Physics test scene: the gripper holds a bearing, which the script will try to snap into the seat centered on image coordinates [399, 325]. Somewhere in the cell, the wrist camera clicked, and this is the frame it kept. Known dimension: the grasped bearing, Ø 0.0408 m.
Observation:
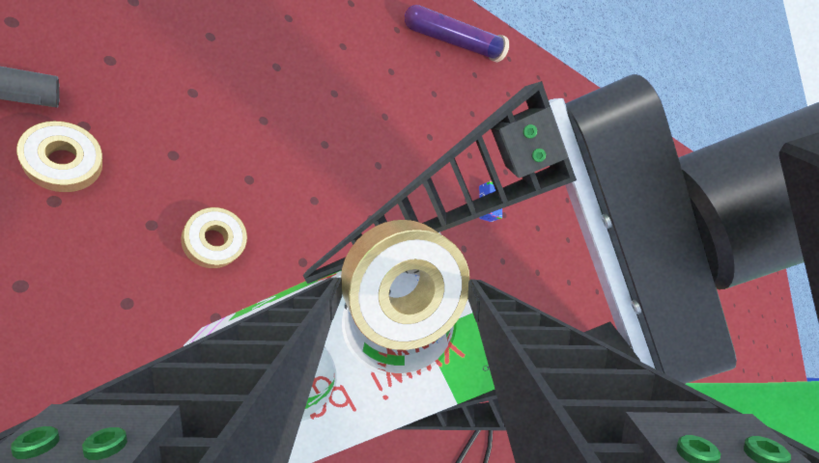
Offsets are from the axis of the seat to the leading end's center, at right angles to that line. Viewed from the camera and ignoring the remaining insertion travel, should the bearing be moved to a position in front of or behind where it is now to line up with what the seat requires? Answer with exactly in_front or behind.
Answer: behind
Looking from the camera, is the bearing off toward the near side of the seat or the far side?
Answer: Near side
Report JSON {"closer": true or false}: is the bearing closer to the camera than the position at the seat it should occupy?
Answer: {"closer": true}
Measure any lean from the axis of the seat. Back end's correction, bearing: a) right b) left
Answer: b
